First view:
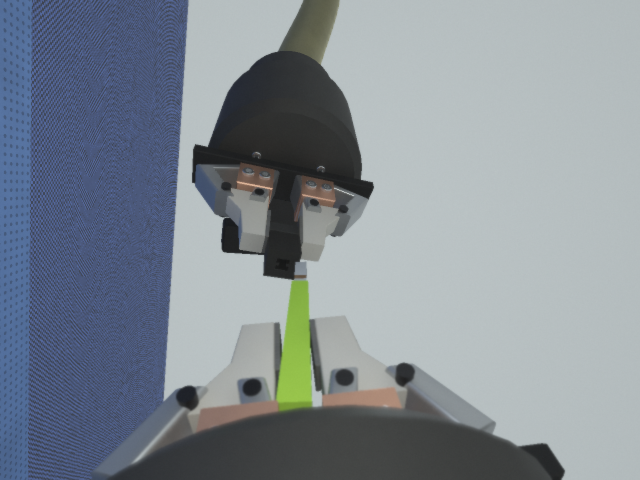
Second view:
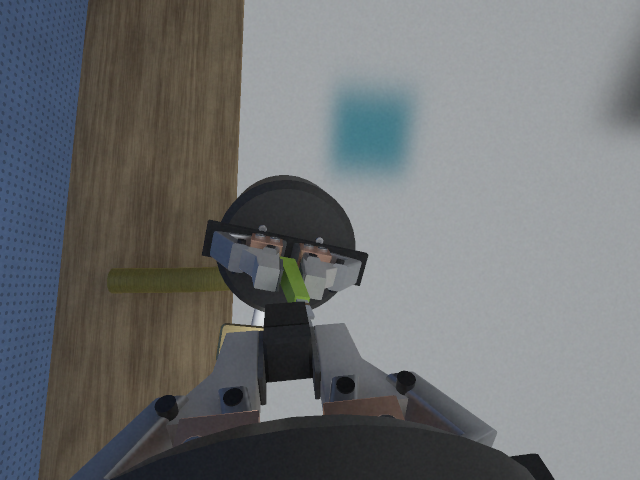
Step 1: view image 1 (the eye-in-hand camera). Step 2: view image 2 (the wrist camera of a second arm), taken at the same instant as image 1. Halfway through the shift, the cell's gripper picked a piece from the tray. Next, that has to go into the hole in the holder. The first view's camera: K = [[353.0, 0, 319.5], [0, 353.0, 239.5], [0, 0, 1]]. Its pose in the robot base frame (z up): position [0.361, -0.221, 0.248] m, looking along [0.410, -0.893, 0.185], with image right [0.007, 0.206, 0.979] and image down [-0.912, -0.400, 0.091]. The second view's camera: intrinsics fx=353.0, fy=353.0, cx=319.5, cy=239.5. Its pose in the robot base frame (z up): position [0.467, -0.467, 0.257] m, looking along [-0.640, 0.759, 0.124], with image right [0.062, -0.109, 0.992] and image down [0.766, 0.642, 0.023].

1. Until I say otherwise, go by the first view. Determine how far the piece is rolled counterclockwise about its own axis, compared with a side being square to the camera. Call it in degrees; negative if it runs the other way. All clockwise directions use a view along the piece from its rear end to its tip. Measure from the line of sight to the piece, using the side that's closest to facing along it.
+5
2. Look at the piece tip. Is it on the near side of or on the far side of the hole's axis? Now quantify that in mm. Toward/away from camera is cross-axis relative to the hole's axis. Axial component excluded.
0 mm
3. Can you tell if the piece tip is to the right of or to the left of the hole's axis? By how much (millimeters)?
8 mm right
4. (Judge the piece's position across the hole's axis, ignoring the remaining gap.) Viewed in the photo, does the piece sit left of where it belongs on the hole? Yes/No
No
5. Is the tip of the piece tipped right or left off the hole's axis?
Right
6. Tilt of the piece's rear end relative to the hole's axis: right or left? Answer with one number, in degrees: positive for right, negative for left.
-5
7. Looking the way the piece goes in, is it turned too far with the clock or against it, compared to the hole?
Against it
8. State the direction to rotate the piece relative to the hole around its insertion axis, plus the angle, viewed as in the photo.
clockwise, 16°
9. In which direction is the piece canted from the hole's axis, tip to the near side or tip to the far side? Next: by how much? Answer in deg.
2 degrees to the far side
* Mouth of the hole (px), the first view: (282, 264)
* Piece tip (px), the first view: (301, 266)
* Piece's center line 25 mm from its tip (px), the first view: (299, 305)
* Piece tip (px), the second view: (307, 321)
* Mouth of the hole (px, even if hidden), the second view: (286, 320)
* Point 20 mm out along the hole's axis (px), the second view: (284, 297)
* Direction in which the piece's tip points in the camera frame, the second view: [0.21, 0.22, -0.95]
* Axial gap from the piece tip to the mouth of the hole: 2 mm
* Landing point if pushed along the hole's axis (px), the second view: (307, 323)
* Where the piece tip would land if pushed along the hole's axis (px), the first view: (301, 264)
